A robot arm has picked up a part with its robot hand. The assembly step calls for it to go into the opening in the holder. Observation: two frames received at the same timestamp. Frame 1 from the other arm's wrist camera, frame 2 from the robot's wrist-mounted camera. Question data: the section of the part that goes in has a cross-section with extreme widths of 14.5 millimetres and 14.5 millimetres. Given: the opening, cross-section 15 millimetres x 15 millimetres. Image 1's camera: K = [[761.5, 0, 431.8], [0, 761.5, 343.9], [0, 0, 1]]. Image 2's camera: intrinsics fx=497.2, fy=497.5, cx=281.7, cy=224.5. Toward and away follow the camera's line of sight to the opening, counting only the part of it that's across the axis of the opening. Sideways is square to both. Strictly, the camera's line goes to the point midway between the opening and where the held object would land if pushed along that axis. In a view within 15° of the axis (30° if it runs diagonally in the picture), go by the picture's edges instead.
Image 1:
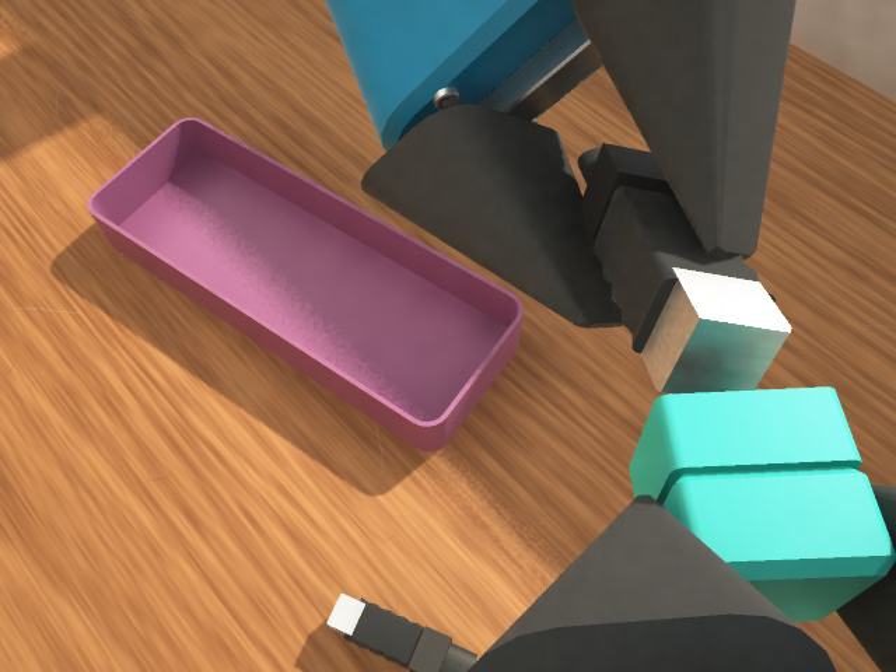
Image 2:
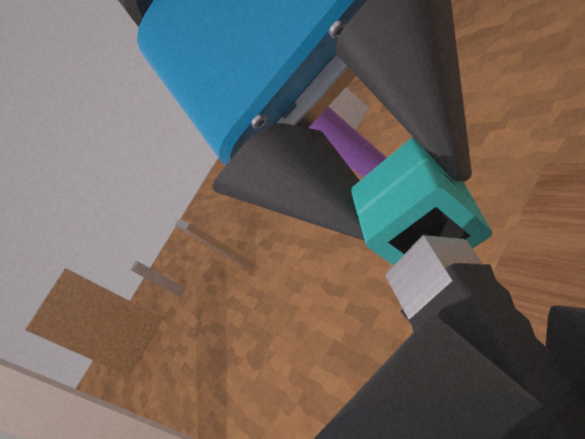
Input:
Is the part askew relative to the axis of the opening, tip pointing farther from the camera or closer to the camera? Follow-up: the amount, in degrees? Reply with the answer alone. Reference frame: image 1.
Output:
closer, 16°
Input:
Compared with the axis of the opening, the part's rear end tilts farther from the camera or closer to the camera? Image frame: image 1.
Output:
farther
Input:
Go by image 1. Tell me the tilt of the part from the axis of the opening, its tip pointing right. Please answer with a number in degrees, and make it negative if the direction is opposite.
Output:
9
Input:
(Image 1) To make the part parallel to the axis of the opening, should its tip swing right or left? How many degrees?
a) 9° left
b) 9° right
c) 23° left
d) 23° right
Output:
a
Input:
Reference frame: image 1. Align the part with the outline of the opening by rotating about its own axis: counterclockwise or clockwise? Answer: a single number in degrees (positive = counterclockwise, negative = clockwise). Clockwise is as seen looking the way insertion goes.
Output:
-16
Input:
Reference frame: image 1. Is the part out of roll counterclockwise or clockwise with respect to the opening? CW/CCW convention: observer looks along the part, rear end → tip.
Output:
counterclockwise
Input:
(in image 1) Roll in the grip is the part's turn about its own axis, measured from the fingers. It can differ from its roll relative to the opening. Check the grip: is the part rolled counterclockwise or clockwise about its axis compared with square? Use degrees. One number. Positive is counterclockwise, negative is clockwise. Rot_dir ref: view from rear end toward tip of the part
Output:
-31
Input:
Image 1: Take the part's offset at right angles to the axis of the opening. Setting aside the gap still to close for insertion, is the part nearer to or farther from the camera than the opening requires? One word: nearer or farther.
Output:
nearer
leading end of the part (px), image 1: (723, 363)
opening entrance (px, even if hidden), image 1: (723, 432)
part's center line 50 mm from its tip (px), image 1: (635, 201)
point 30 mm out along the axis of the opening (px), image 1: (680, 270)
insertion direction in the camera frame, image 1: [0.02, 0.83, -0.56]
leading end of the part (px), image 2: (424, 256)
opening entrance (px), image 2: (429, 239)
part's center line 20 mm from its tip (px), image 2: (470, 330)
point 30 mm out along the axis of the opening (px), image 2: (471, 338)
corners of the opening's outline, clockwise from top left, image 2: (387, 242), (435, 206), (471, 235), (423, 268)
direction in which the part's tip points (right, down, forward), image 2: [-0.32, -0.75, 0.58]
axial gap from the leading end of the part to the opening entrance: 0.0086 m
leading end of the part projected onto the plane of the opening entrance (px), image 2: (414, 231)
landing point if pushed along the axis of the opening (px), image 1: (738, 415)
